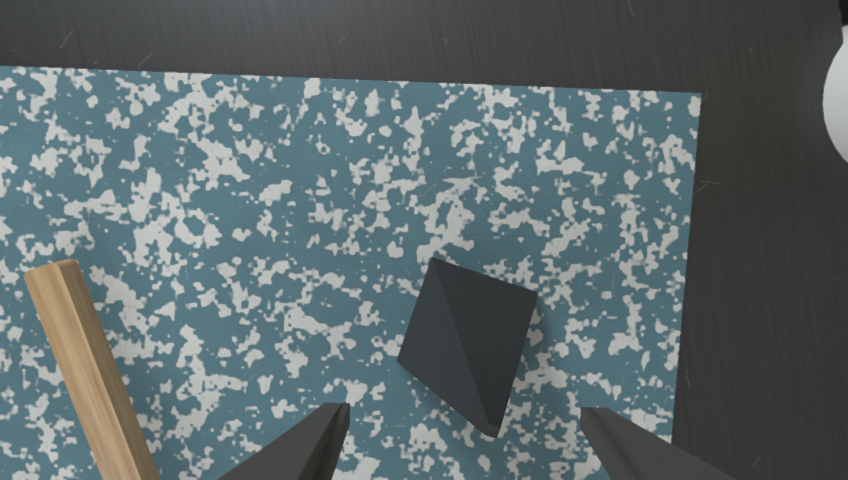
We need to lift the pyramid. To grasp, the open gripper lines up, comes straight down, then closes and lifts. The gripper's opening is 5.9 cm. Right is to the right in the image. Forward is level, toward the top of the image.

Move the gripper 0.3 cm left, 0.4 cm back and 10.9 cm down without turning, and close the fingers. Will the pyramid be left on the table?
Yes.

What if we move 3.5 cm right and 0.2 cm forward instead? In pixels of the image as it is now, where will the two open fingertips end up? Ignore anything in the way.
[485, 404] and [716, 408]

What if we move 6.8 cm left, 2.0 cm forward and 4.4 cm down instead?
[160, 300] and [339, 302]

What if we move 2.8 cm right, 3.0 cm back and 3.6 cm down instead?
[452, 459] and [634, 462]

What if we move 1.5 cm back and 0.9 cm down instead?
[355, 452] and [570, 456]

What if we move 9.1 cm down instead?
[380, 324] and [523, 327]

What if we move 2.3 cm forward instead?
[349, 326] and [582, 330]

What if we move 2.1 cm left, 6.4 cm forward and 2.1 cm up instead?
[235, 160] and [515, 164]
